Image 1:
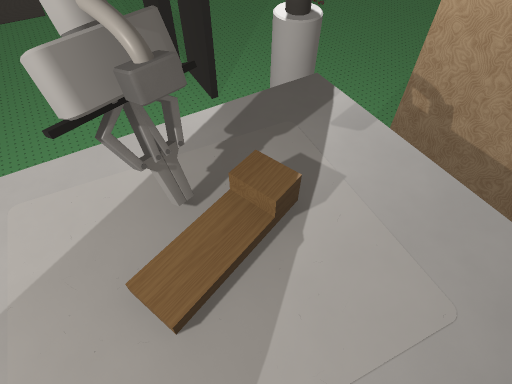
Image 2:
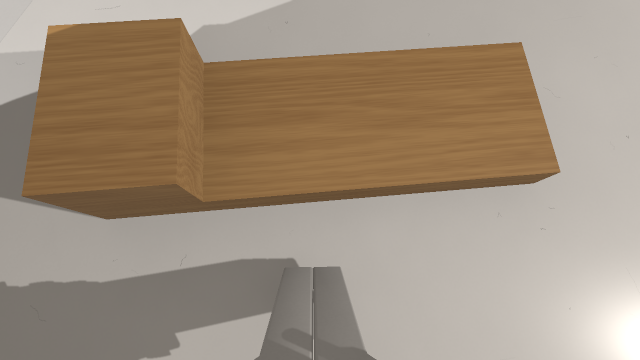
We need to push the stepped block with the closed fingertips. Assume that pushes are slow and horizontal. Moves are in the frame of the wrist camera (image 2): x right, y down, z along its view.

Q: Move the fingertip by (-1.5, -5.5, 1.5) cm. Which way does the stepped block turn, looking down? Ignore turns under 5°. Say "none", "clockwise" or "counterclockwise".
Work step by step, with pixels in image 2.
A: The push goes from (312, 287) to (273, 131).
In image 2, it goes mostly up.
The center of mass is at (274, 125). Projected to the push's height, it's at (276, 130).
The push's line passes through the center of mass.
Pushing up, through the center of mass, slides it with almost no turn.
Answer: none

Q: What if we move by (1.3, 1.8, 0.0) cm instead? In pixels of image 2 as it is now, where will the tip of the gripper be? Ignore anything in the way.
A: (352, 341)
